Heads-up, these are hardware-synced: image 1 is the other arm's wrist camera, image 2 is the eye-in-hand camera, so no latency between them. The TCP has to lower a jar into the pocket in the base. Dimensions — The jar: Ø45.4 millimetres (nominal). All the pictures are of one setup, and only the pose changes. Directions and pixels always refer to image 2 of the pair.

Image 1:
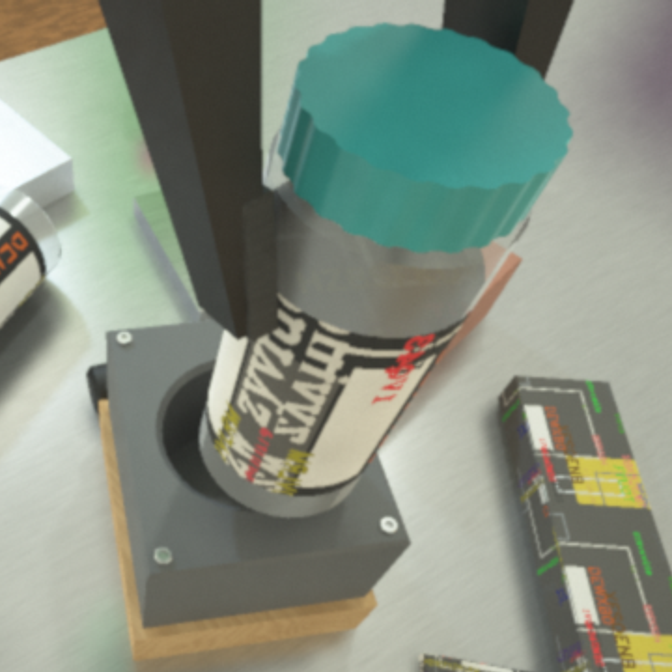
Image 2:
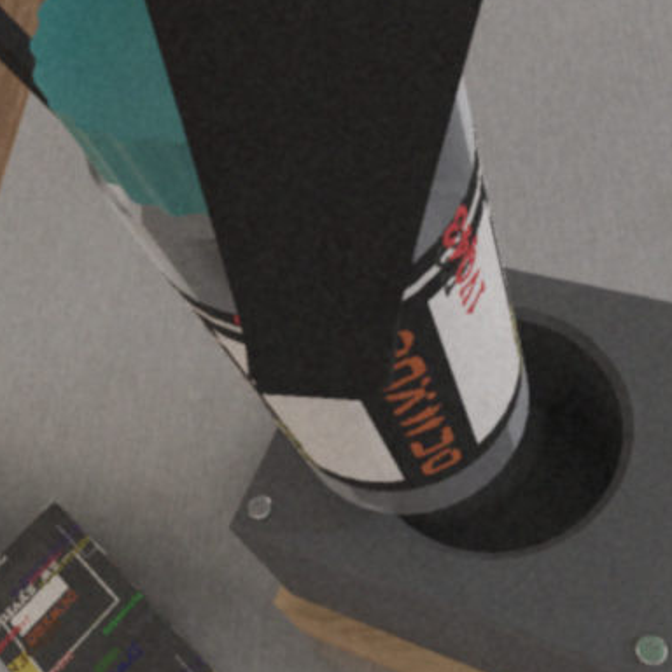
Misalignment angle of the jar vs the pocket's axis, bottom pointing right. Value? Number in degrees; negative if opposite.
+1

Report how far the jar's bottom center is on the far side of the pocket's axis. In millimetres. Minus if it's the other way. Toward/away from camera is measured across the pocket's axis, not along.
+4
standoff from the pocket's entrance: 9 mm

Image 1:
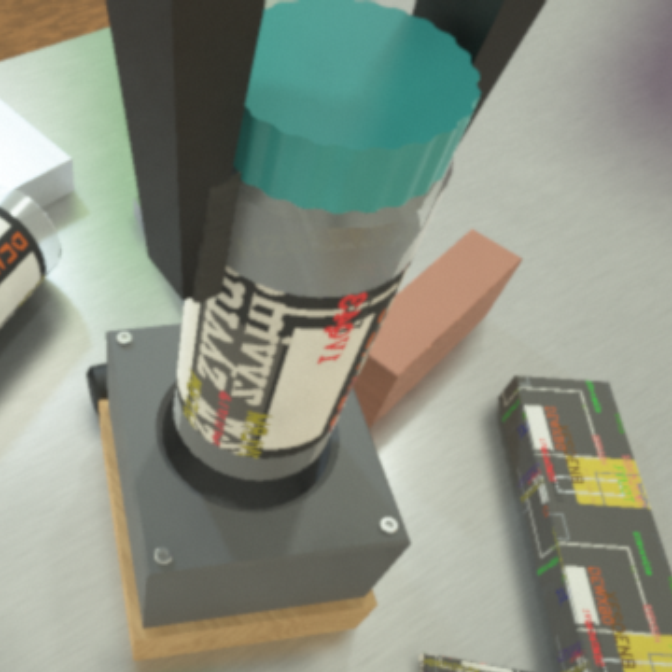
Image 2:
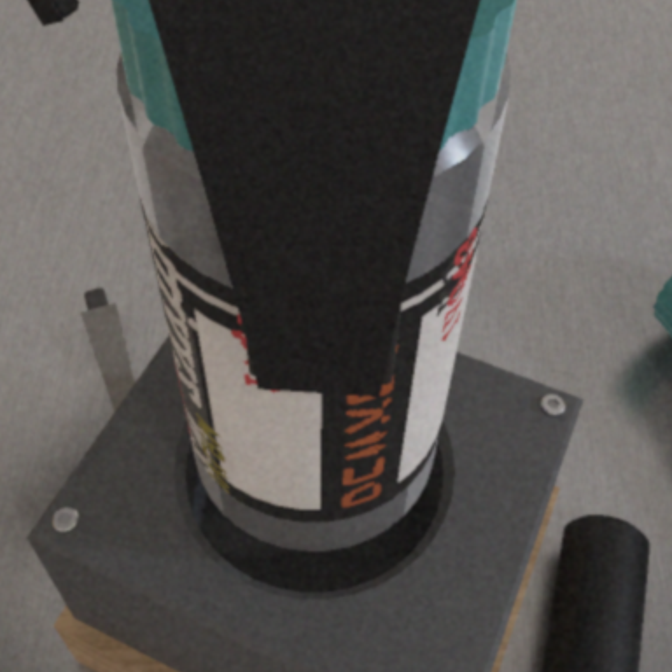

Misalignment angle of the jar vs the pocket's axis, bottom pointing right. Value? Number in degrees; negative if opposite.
0

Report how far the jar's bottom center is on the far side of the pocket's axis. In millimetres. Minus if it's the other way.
0
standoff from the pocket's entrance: 8 mm

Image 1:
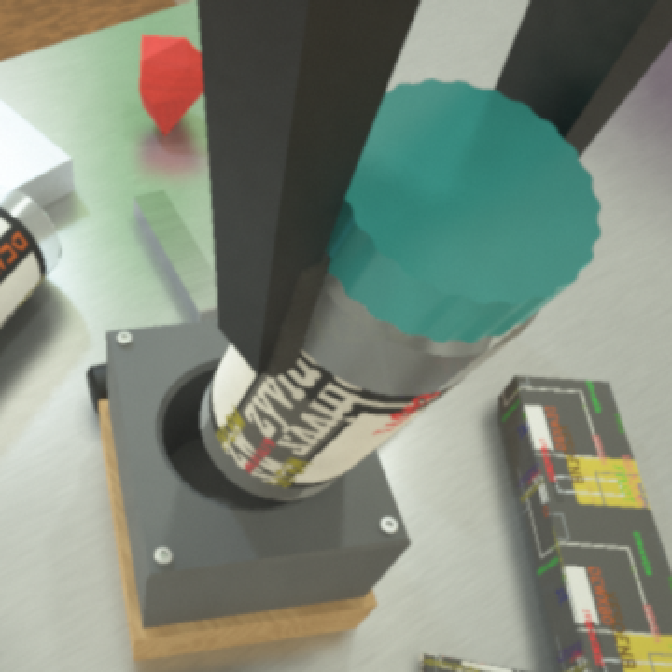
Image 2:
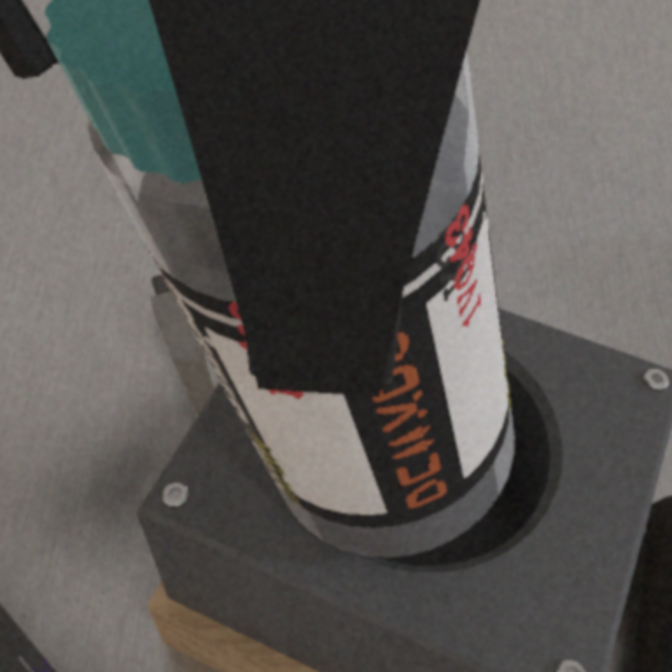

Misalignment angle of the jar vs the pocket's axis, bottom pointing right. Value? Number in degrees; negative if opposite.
+12

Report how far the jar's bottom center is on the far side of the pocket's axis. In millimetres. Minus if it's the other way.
-6
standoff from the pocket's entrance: 5 mm

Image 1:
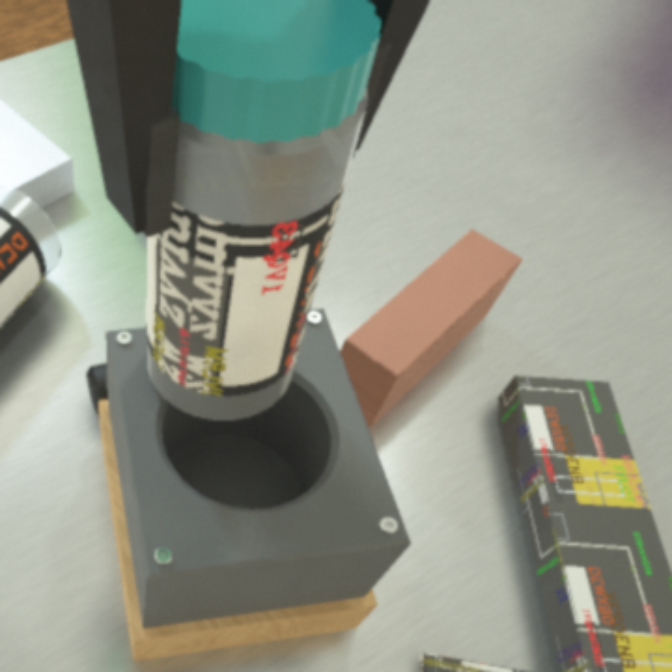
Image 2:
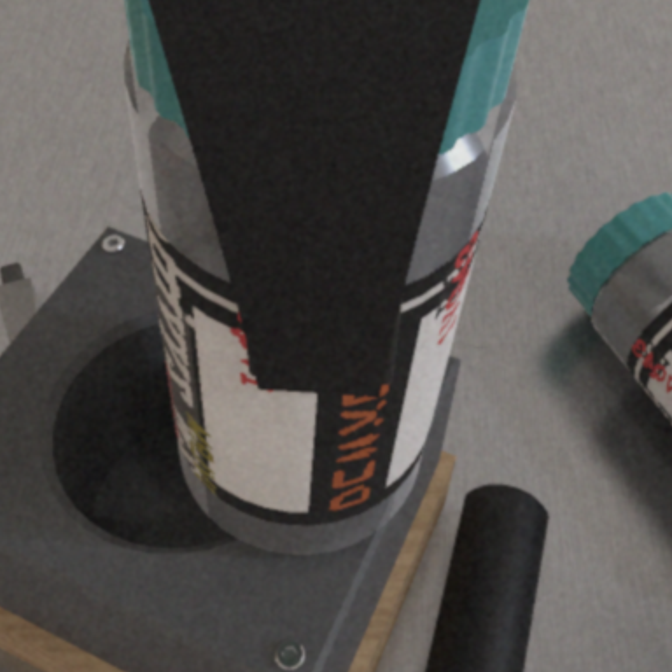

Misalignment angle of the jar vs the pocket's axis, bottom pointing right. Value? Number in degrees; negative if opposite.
-2

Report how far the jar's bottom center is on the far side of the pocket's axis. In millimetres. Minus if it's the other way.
-10
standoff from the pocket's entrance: 2 mm
